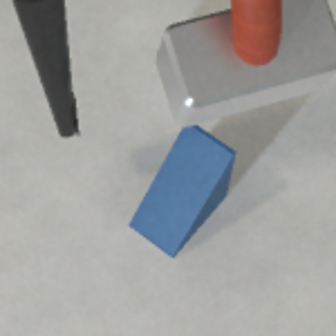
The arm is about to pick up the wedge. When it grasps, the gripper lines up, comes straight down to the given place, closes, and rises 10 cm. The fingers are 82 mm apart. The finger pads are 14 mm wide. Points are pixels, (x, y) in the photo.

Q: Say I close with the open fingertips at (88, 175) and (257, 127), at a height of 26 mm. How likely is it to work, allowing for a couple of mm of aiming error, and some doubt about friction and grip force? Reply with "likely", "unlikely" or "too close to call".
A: too close to call
